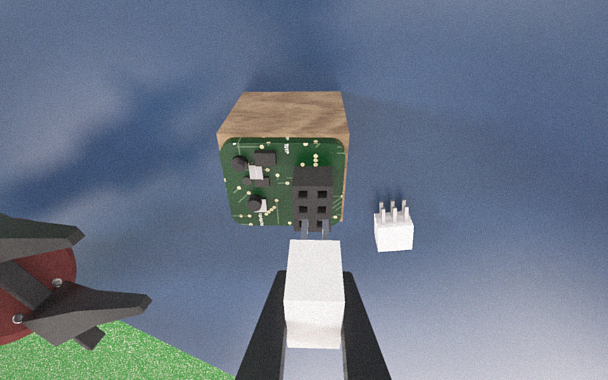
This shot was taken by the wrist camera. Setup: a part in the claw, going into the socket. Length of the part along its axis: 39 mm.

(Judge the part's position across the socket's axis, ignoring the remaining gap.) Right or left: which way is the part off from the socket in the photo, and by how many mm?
Right, 1.2 mm
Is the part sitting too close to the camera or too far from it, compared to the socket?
Too far
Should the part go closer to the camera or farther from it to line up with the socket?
Closer
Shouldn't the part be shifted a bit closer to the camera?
Yes
